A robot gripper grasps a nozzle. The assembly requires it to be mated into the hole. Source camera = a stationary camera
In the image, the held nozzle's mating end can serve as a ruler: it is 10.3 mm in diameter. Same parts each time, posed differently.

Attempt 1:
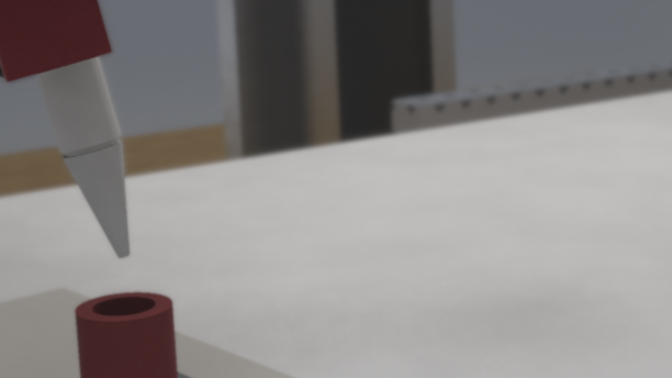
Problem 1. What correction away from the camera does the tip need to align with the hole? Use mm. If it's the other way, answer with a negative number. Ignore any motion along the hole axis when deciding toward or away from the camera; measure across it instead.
12.3

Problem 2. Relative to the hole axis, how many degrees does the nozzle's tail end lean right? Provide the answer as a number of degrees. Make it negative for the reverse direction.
-12
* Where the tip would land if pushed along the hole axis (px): [129, 326]
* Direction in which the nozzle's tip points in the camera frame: [0.26, 0.95, 0.14]

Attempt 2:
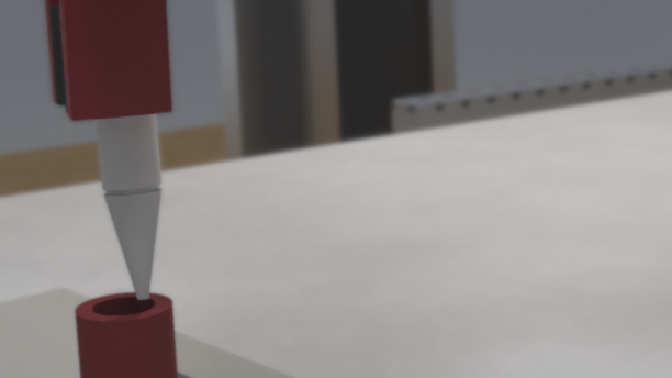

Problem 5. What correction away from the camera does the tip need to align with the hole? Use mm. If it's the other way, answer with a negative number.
3.8

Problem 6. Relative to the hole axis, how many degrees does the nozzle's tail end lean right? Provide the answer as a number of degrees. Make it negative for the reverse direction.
-1
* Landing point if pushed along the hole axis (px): [144, 310]
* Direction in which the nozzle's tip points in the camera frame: [0.09, 0.99, 0.07]

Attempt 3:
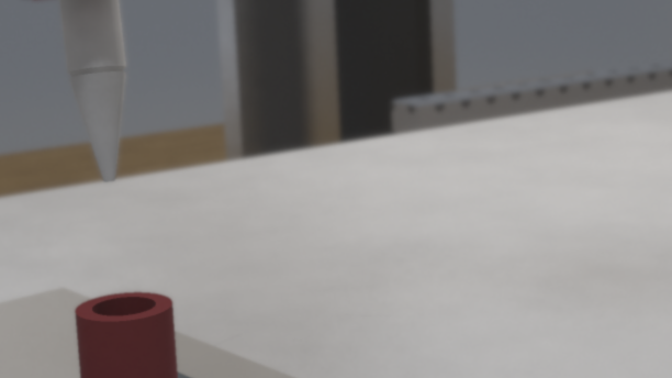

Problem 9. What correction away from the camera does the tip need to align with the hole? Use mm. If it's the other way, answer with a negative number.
-1.7

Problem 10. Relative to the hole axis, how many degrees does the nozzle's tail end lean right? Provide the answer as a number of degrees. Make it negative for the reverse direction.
-2
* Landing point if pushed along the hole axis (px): [118, 303]
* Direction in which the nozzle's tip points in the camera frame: [0.12, 0.99, -0.05]

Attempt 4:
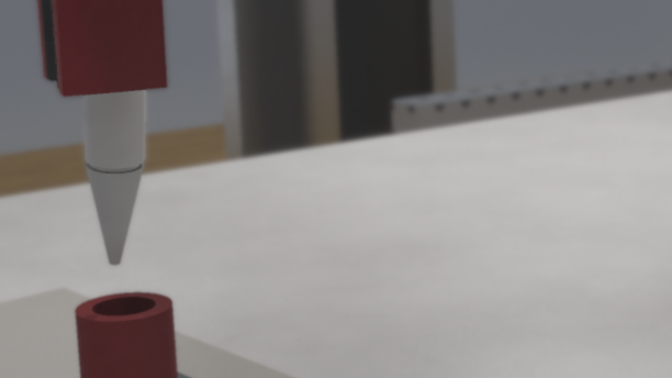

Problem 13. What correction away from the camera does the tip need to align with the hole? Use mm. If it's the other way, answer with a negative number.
-1.6

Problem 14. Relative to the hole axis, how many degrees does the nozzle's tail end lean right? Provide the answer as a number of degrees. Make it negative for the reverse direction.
4
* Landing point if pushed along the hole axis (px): [117, 304]
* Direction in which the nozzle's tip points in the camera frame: [-0.04, 0.95, 0.31]

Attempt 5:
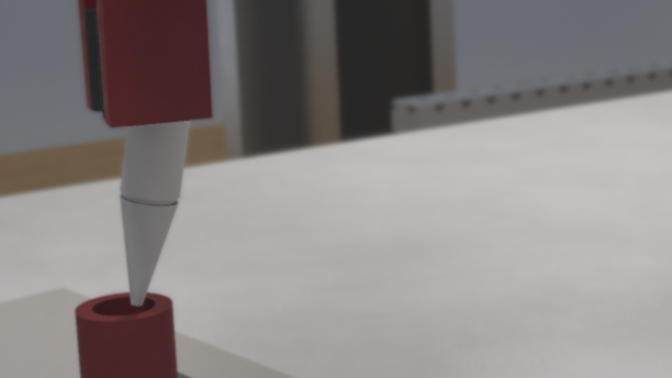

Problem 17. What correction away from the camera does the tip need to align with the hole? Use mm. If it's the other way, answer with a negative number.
4.8

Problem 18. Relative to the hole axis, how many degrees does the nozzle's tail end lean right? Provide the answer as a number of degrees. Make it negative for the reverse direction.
11
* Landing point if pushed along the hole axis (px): [137, 312]
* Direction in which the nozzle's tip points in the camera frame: [-0.13, 0.98, 0.15]

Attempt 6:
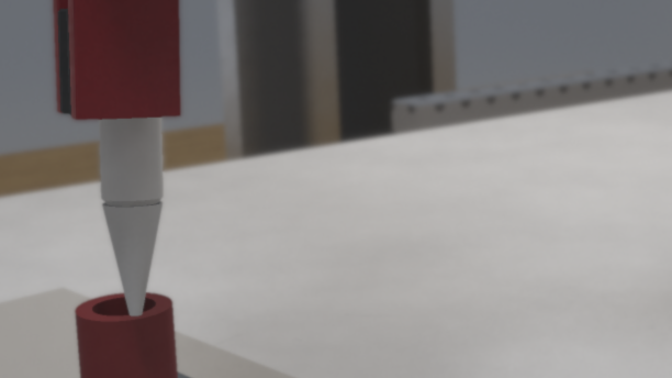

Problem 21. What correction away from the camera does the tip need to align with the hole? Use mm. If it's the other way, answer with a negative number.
12.2

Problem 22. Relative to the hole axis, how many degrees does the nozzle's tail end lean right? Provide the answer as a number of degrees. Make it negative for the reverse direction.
3
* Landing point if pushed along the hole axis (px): [136, 325]
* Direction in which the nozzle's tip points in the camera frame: [0.02, 1.00, 0.06]

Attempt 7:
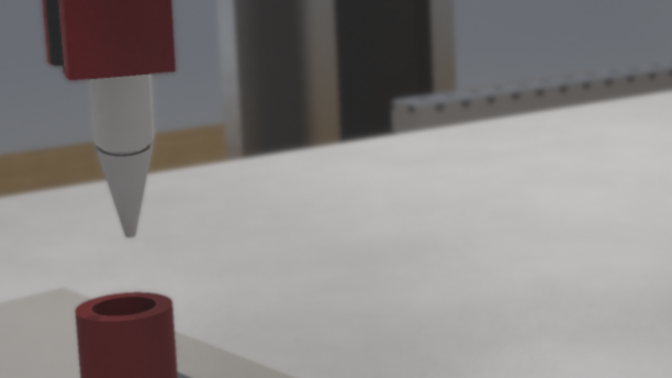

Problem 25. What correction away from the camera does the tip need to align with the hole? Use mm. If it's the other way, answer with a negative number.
-4.6

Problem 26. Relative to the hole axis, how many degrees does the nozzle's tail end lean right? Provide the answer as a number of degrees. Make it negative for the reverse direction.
0
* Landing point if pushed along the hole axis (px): [134, 297]
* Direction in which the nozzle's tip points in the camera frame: [0.00, 0.89, 0.46]

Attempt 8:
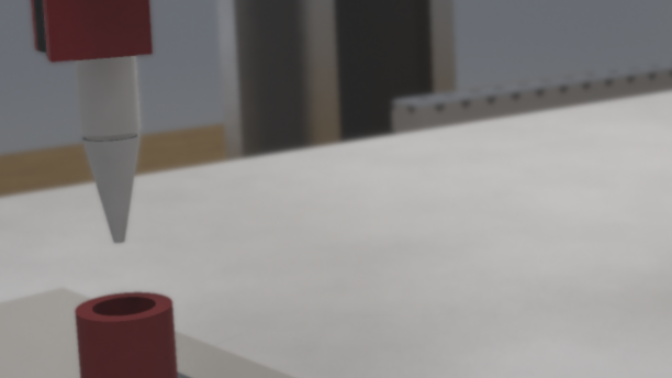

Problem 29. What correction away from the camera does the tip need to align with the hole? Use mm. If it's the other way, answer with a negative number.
0.0

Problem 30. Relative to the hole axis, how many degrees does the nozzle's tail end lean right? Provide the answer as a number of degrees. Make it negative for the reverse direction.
0
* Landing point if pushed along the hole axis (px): [124, 306]
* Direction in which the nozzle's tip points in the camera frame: [0.05, 0.99, 0.15]
